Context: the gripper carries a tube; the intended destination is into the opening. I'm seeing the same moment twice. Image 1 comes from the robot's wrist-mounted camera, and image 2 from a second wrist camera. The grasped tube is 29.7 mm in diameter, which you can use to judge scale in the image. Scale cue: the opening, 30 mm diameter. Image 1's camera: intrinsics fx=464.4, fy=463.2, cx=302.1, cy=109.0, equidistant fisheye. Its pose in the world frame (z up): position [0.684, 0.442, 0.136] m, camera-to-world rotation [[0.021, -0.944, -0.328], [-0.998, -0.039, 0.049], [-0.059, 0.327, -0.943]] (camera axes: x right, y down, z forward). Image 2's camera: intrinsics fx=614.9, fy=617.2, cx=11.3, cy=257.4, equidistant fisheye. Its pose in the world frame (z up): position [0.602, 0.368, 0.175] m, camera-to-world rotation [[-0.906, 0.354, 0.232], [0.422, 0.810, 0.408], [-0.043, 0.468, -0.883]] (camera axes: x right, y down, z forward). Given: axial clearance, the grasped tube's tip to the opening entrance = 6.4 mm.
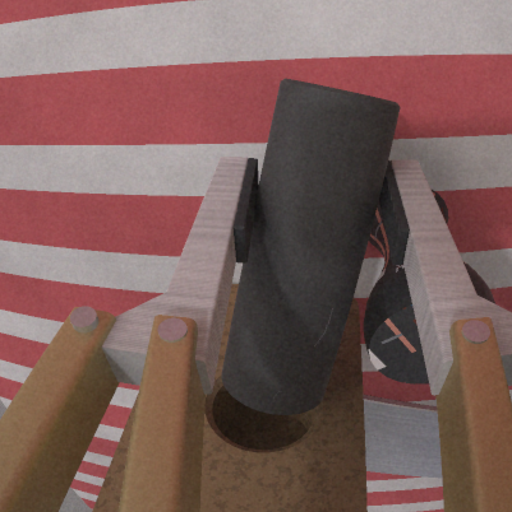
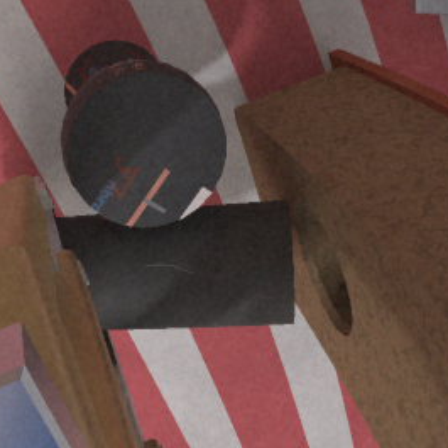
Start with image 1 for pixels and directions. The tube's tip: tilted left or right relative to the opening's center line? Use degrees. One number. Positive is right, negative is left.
-12
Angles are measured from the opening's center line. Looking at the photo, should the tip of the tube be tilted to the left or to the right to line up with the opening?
To the right.
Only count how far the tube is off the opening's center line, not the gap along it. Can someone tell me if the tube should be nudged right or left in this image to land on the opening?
It should be nudged left.
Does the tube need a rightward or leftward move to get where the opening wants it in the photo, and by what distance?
Leftward, 3.1 mm
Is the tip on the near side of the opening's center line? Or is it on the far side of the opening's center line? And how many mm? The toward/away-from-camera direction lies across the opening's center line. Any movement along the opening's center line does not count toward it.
Far side, 3.5 mm
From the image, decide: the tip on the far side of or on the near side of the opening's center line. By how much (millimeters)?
Far side, 3.5 mm
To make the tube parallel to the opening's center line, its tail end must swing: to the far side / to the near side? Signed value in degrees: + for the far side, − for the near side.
-16
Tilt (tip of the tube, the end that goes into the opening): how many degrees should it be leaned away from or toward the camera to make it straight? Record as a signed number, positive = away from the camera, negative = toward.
16°
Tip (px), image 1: (273, 382)
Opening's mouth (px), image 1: (263, 404)
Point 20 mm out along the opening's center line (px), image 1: (261, 362)
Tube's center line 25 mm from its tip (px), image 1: (291, 309)
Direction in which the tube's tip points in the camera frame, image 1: [-0.21, 0.98, 0.04]
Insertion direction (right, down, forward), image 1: [-0.02, 0.94, 0.33]
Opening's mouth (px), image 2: (322, 268)
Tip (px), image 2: (291, 261)
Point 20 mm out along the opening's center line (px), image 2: (246, 299)
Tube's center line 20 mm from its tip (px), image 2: (210, 266)
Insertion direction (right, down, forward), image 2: [0.91, -0.35, -0.23]
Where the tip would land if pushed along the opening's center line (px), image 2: (314, 252)
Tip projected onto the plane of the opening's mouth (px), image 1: (273, 394)
